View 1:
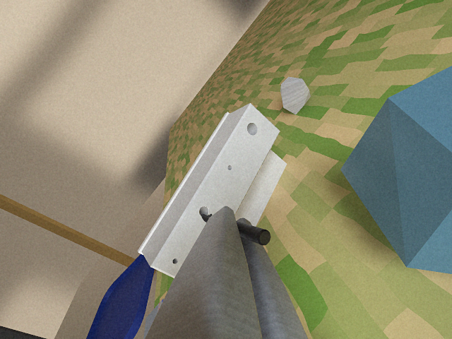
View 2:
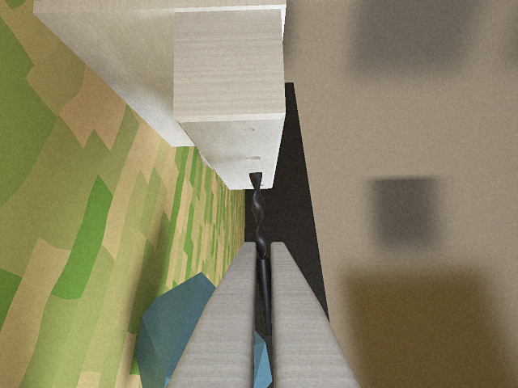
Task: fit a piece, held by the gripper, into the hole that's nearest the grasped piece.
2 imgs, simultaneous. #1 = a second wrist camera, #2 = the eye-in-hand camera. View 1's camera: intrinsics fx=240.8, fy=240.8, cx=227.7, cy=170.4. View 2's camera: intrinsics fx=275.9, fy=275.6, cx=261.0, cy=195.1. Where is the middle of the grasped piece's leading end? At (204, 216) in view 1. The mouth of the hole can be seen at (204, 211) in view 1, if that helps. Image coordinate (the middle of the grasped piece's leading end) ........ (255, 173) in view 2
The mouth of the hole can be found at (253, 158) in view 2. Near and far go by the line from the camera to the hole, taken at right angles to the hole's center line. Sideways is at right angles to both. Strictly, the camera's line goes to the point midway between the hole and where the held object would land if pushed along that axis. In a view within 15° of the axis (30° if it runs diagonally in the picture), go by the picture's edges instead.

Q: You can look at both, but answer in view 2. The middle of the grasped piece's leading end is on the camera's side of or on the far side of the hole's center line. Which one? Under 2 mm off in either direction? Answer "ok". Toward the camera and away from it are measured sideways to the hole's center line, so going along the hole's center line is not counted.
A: camera's side

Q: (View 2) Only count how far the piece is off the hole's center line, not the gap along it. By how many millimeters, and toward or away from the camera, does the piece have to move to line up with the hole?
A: 3.5 mm away from the camera.

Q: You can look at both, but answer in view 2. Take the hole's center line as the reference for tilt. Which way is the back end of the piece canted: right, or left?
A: It's canted right.
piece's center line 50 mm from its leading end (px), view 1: (242, 229)
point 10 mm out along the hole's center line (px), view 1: (210, 213)
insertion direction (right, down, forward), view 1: [-0.47, 0.04, 0.88]
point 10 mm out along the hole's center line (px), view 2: (253, 179)
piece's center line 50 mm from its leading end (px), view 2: (265, 287)
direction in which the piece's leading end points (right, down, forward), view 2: [-0.09, -0.98, 0.15]
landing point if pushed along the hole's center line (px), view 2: (255, 156)
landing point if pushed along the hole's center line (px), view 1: (200, 215)
